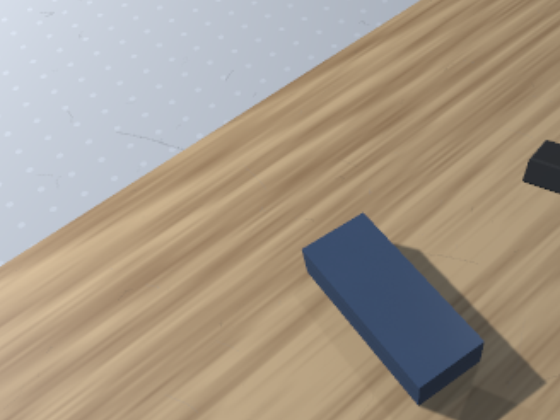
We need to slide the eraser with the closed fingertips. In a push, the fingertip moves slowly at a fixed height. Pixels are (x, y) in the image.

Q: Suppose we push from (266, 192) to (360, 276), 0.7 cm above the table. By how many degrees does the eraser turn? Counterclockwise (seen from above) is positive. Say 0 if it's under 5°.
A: 0
